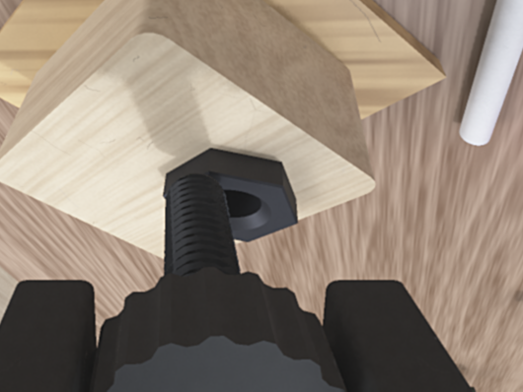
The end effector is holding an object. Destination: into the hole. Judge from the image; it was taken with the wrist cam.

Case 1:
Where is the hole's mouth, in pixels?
[230, 211]

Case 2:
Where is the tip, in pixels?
[195, 198]

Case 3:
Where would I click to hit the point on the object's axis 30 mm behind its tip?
[206, 326]

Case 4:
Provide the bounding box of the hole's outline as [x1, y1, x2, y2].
[199, 194, 261, 226]

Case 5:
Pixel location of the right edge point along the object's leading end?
[224, 199]

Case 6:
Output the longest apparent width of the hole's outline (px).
62 px

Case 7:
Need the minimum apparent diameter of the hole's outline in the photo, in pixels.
31 px

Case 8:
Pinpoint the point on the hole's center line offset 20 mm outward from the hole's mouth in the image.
[226, 313]

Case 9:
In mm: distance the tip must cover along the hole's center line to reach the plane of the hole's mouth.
3.7 mm

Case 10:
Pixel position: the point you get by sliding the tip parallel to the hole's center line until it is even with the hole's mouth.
[196, 181]

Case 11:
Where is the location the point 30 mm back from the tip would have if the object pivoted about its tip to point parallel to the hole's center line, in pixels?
[177, 384]

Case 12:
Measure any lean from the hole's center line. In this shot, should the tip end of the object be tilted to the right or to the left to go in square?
It should be tilted to the right.

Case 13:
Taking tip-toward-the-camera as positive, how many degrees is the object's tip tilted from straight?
-29 degrees

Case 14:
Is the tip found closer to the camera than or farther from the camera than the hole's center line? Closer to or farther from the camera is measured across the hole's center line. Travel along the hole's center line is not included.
closer
